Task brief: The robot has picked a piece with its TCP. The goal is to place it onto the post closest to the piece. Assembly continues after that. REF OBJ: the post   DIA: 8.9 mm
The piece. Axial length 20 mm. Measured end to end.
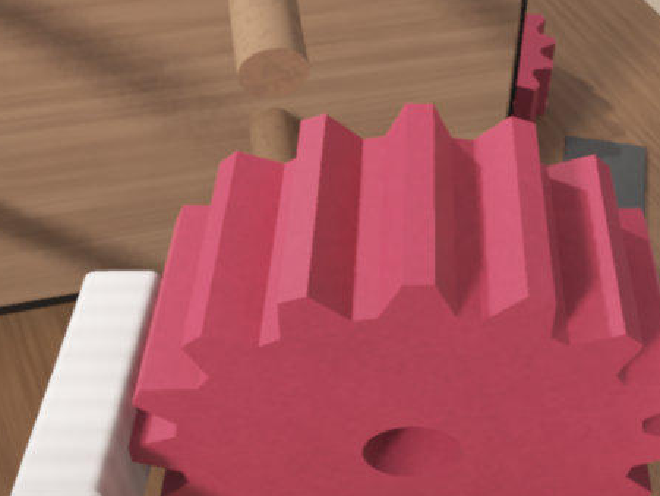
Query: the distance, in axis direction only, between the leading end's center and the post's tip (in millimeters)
30.6
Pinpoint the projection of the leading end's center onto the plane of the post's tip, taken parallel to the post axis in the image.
(365, 69)
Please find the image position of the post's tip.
(273, 73)
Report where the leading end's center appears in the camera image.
(414, 273)
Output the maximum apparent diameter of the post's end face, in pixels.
73
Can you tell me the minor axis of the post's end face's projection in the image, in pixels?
49
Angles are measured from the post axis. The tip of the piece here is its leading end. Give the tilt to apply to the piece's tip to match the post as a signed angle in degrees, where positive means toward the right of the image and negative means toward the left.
-12°
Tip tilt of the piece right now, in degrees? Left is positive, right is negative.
-12°
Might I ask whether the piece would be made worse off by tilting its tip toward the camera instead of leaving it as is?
No
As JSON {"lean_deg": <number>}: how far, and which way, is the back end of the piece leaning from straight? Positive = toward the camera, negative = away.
{"lean_deg": 5}
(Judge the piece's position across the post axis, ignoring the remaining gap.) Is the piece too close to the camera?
No.
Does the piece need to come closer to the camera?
Yes.
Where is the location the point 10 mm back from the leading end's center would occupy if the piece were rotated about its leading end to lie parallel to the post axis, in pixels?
(434, 358)
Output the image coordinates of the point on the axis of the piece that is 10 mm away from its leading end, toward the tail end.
(413, 357)
